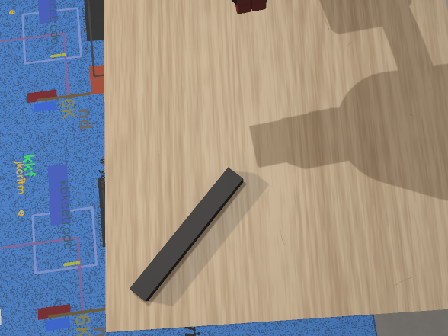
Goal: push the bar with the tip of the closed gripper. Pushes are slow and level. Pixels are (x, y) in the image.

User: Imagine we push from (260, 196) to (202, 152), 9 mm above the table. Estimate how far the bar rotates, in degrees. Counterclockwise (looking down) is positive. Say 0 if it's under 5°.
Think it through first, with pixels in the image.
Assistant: In the image, it goes mostly left.
The center of mass is at (188, 233).
The push's line passes above the center of mass.
Pushing left, above the center of mass, turns it counterclockwise.
Answer: 33
